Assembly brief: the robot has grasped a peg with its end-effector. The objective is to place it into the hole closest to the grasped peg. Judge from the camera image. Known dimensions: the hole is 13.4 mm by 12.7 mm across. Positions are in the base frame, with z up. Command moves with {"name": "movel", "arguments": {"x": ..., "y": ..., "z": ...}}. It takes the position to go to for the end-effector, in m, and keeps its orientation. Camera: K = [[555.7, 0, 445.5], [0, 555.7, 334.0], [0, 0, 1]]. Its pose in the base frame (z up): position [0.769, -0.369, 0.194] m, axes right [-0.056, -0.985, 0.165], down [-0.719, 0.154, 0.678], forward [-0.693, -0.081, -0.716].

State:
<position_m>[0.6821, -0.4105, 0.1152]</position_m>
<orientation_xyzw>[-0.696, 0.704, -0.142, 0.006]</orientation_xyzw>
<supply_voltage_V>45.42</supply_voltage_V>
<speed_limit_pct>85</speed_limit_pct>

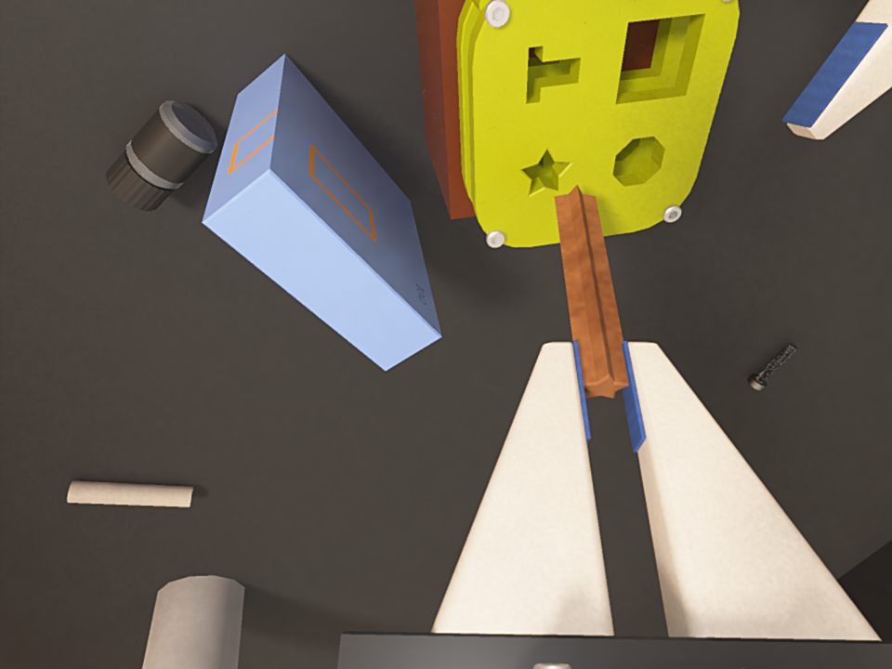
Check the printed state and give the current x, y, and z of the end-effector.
[0.6821, -0.4105, 0.1152]
